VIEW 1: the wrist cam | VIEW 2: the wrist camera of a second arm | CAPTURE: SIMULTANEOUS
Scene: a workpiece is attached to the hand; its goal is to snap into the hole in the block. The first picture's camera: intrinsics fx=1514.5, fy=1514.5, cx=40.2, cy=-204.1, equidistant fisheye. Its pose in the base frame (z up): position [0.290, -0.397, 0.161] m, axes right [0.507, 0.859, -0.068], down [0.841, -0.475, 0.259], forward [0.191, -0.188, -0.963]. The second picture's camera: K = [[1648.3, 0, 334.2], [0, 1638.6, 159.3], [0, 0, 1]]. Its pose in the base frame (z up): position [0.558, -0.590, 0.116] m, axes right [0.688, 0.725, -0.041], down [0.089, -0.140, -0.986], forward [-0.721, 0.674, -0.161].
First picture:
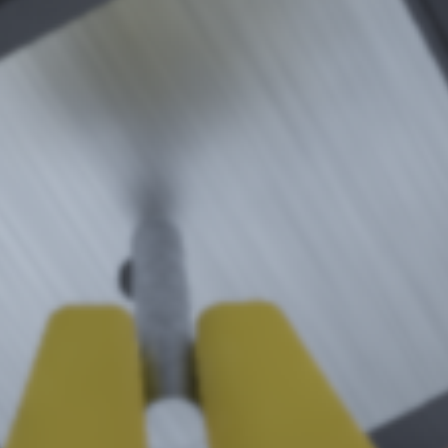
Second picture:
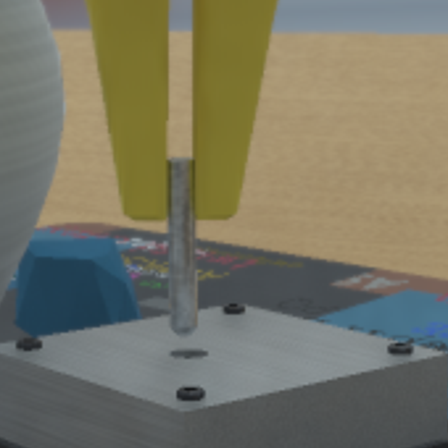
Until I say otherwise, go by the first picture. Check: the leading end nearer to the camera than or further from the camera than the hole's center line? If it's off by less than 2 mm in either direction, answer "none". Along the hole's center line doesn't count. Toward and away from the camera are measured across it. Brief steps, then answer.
The first picture: leading end at [155, 229], hole at [151, 278]
The second picture: leading end at [184, 336], hole at [188, 353]
Let g be the gap along the axis, d the offset away from the first picture's camera, and s the offset to the right in the first picture
s ≈ 0.9 mm
In the first picture it looks -4.3 mm out along the axis: 0.52 g + 0.85 d - 0.01 s = -4.3
In the second picture it looks 2.9 mm out along the axis: 0.97 g - 0.22 d + 0.06 s = 2.9
Solving: g = 1.6 mm, d = -6.0 mm
Answer: Nearer
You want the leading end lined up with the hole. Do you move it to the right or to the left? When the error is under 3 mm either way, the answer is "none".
none
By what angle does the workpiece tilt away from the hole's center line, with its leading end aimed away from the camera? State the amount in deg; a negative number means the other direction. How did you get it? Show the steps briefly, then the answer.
If it were straight, the workpiece would be seen about 30° from end-on
It's seen about 29° from end-on
Its back end leans 30 - 29 = 1° nearer to the camera, so its leading end points further from the camera
Answer: 1
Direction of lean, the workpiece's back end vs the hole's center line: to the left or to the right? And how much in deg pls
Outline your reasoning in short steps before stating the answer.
Leading end at [155, 229]
20 mm back along its center line: [165, 355]
If it were straight, that would be at [171, 355]
The difference has a component of 5.6 px to the left
At about 13.1 px/mm, that's 5.6 / 13.1 = 0.4 mm
Its back end leans asin(0.4 / 20) = 1° that way, so its leading end points to the right
Answer: Left, 1 degree
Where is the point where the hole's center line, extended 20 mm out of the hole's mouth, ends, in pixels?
[166, 406]
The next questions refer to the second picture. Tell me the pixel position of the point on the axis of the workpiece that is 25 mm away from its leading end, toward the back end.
[180, 184]
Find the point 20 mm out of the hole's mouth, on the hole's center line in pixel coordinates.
[188, 229]
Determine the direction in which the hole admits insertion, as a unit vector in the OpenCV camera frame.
[-0.01, 0.99, 0.11]
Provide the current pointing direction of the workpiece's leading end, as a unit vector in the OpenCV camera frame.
[0.01, 0.99, 0.12]
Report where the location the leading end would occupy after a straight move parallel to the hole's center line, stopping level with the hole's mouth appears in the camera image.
[184, 345]
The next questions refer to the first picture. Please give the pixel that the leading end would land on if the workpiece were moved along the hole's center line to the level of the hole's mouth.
[154, 221]
